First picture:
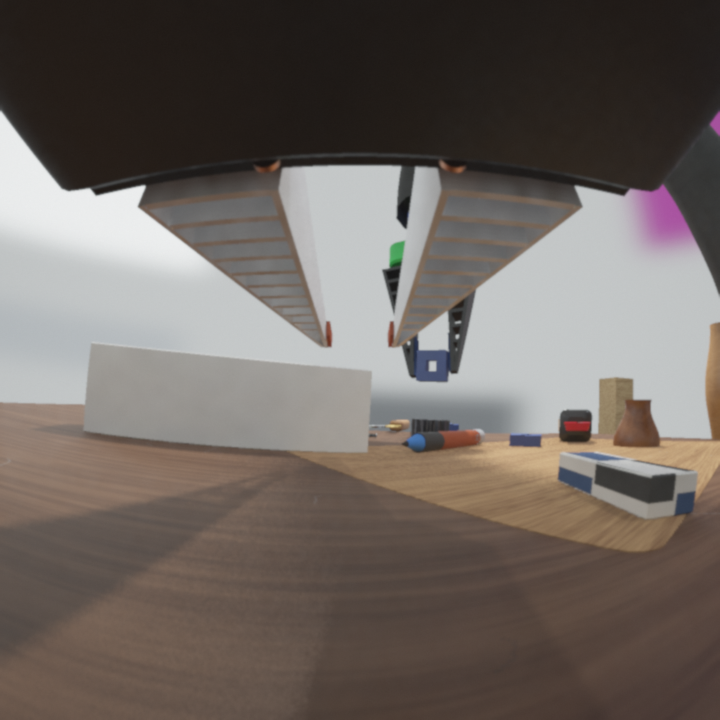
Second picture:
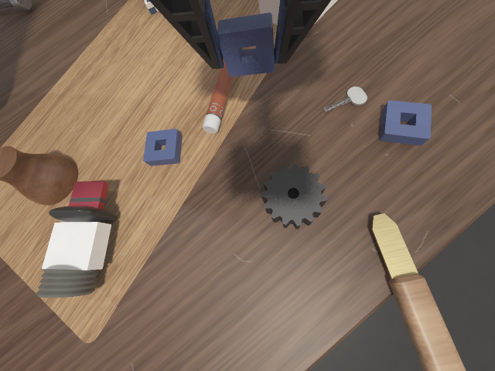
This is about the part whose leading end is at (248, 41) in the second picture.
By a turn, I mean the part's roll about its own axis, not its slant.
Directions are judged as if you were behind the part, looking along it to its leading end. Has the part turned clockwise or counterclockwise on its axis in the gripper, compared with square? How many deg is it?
counterclockwise, 7 degrees
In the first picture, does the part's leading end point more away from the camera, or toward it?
toward
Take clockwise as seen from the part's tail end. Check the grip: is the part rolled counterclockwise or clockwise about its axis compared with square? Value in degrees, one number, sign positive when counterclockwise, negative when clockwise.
7
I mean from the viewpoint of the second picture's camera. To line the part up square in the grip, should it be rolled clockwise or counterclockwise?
clockwise
